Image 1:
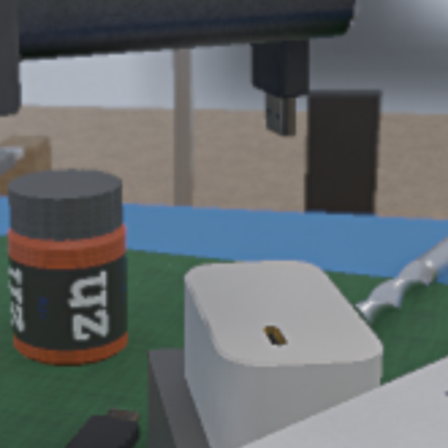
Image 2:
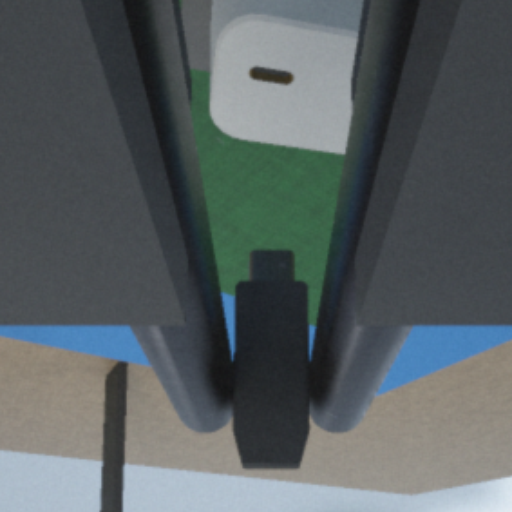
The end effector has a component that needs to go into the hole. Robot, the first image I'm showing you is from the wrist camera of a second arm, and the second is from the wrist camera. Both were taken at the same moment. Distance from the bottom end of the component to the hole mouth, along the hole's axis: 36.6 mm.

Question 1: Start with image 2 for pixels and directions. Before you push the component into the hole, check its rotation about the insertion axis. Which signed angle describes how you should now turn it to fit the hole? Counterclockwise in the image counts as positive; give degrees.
-11°
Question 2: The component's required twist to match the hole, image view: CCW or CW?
CW
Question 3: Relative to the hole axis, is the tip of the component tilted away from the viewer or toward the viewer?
Away
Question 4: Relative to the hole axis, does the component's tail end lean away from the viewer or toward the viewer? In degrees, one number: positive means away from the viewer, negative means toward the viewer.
-3
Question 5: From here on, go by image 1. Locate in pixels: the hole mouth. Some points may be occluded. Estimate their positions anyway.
[274, 335]
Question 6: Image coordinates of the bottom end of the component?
[280, 132]
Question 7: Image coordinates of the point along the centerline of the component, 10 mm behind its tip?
[279, 72]
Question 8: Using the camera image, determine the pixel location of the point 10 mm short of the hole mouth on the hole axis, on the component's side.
[276, 282]
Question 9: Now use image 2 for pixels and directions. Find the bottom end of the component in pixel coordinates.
[271, 252]
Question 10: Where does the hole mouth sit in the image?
[271, 75]
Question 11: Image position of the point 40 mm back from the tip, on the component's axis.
[271, 464]
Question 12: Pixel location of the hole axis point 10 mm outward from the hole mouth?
[271, 122]
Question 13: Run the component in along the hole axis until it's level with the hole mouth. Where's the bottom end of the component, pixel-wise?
[271, 75]
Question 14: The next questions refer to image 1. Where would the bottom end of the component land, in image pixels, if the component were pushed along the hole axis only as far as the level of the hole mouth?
[274, 335]
